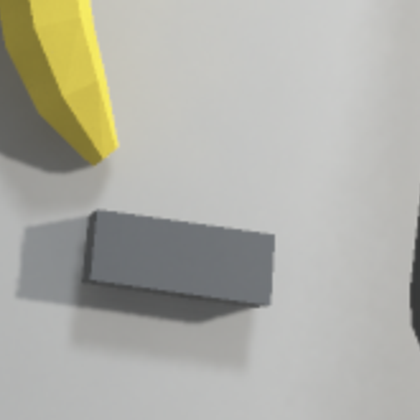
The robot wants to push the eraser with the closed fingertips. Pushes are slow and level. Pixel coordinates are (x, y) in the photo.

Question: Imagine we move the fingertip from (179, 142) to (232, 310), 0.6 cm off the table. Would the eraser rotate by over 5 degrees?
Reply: Yes
